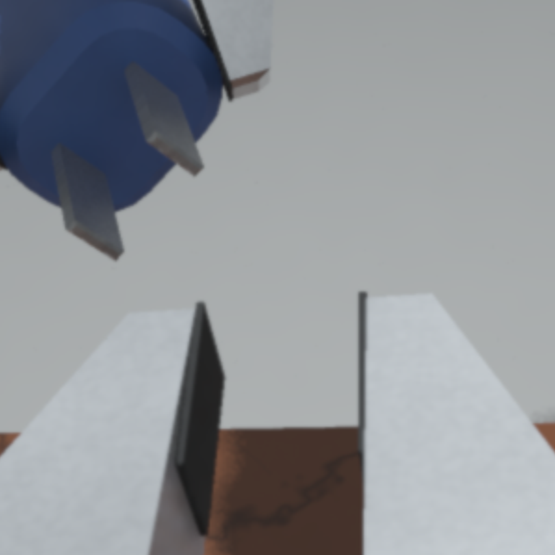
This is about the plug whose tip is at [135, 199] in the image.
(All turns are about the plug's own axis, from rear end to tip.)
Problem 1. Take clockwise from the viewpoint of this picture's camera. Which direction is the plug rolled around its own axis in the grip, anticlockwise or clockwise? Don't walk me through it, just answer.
anticlockwise
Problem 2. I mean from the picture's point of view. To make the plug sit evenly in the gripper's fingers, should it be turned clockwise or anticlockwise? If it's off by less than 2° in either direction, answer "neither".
clockwise
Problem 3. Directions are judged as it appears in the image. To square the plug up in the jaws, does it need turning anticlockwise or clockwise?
clockwise
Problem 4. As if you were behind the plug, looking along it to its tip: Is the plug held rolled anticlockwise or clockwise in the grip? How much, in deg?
31.4° clockwise
